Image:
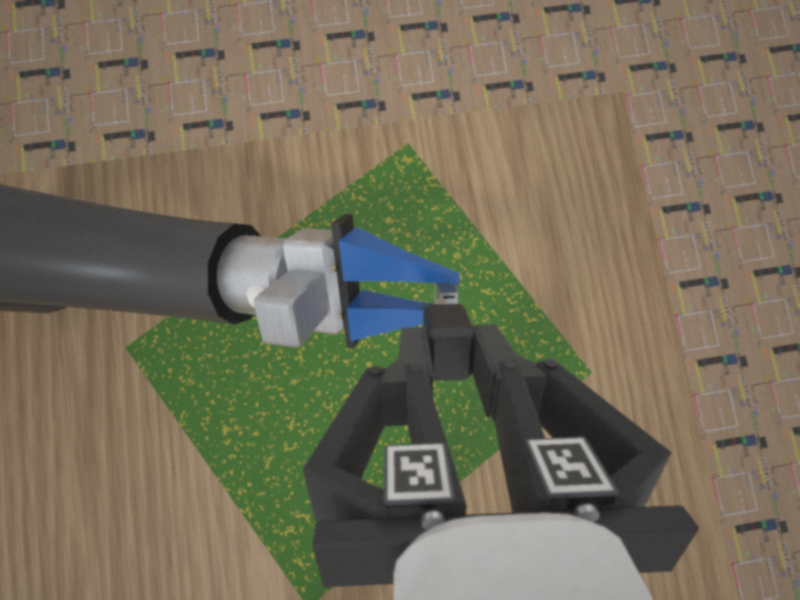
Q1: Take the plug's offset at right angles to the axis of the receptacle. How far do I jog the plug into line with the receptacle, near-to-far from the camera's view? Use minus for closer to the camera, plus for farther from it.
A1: +4.3 mm
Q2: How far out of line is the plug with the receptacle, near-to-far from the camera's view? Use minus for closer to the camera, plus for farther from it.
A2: -4.3 mm
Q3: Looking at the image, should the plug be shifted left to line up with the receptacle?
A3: No
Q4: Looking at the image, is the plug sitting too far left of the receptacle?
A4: Yes
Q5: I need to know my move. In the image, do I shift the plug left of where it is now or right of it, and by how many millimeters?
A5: Right of it, 5.5 mm
